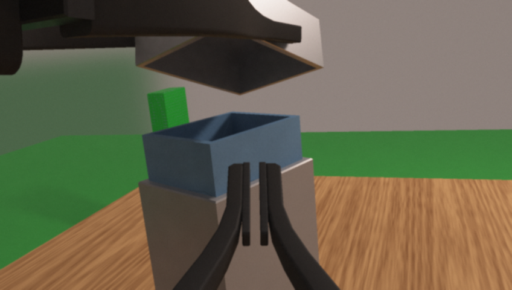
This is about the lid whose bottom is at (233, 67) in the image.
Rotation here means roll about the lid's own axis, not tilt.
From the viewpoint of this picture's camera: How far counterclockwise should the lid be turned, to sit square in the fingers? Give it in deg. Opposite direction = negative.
-1.7
